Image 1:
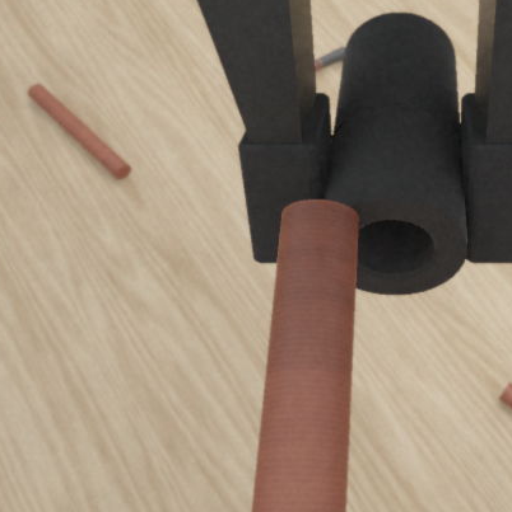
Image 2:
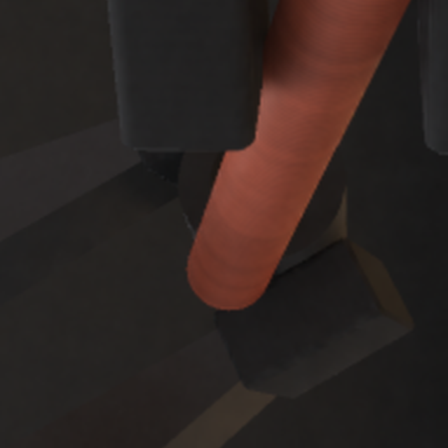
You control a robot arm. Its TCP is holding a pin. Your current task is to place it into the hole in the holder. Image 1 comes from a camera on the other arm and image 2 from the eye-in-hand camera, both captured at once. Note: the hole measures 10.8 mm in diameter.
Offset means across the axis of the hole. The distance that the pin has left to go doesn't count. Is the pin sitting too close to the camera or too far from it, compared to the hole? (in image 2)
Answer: Too close

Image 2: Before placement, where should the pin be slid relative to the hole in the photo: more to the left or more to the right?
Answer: It should be slid more to the right.

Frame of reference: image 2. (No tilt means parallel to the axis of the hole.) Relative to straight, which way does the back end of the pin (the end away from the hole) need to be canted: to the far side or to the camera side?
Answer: Camera side

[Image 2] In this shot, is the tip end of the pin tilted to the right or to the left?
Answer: It's tilted to the left.
